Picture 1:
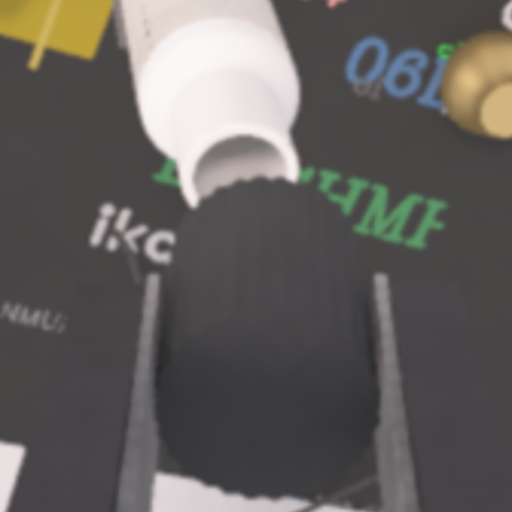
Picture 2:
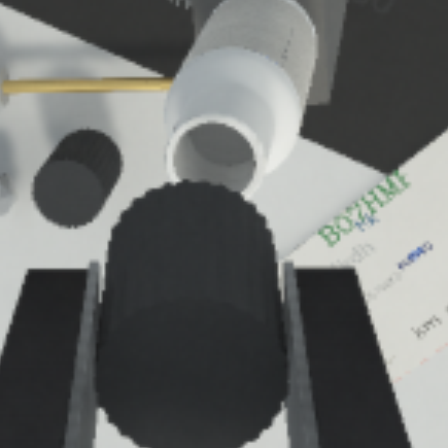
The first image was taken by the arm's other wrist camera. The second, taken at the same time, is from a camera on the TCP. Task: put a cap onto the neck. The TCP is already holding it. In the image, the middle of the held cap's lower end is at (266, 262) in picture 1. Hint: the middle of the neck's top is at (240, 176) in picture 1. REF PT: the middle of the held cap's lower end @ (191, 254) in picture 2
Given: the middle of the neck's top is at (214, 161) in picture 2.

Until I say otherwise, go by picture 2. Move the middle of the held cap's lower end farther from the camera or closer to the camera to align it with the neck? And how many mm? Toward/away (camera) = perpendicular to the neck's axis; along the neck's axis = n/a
Closer, 3.3 mm

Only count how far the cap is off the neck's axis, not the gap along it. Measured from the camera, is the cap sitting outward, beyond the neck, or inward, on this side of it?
Outward

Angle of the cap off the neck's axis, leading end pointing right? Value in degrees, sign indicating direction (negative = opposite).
-10

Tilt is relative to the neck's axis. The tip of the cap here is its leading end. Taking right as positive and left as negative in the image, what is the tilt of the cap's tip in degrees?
-10°
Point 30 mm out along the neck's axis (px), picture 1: (279, 322)
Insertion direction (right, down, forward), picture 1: [-0.16, -0.49, 0.86]
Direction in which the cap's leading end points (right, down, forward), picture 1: [-0.01, -0.41, 0.91]
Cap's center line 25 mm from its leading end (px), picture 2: (191, 369)
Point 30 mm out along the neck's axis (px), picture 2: (180, 248)
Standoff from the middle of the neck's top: 23.8 mm
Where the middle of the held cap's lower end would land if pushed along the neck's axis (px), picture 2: (216, 185)
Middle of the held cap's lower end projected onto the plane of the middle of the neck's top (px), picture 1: (236, 151)
